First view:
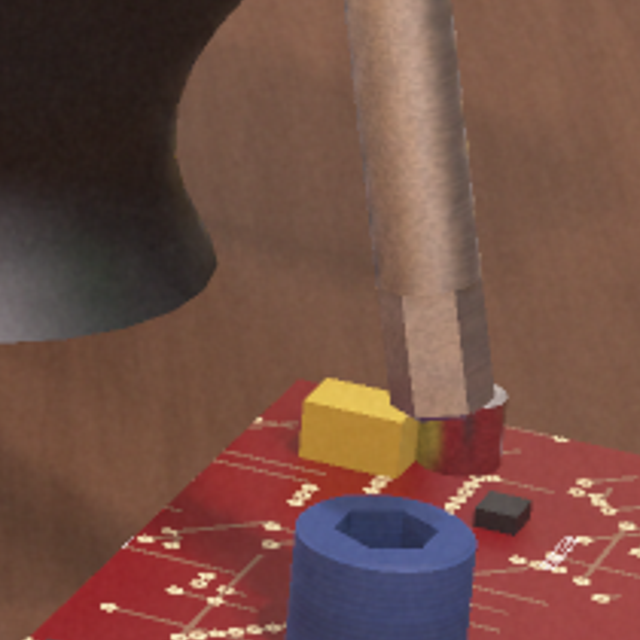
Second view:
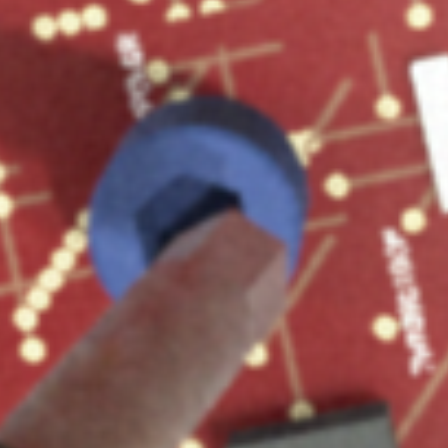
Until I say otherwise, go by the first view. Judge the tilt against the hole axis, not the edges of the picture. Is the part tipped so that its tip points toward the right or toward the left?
Its tip points toward the right.

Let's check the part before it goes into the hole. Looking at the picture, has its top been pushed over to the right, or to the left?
Left

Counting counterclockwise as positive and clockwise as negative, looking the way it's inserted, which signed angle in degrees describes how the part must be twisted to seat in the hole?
13°

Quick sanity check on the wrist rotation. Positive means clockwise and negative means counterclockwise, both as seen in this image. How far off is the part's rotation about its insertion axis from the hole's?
13°

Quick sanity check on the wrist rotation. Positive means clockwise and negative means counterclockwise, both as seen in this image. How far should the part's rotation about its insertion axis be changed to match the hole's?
-13°

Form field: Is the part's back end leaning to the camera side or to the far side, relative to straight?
The back end leans 2° to the far side.

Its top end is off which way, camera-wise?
Away from the camera.

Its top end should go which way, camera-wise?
Toward the camera.

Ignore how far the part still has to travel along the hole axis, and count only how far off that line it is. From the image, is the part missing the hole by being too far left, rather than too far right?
No

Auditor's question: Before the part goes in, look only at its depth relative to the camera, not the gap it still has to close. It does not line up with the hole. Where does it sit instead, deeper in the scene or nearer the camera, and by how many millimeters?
Nearer the camera, 1.2 mm

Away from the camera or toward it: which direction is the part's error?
Toward the camera.
